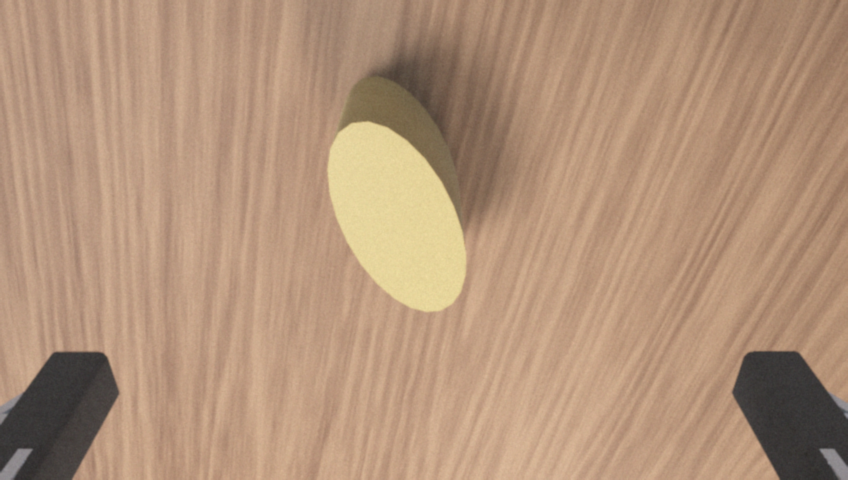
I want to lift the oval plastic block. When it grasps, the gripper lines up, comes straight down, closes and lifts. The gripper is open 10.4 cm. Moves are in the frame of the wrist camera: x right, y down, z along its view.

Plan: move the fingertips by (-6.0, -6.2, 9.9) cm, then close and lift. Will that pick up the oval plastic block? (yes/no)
no

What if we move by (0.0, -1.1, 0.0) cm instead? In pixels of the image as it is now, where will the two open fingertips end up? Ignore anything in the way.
(114, 308) and (736, 307)

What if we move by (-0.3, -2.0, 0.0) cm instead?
(95, 252) and (717, 252)

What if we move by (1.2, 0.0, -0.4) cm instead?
(175, 378) and (821, 378)
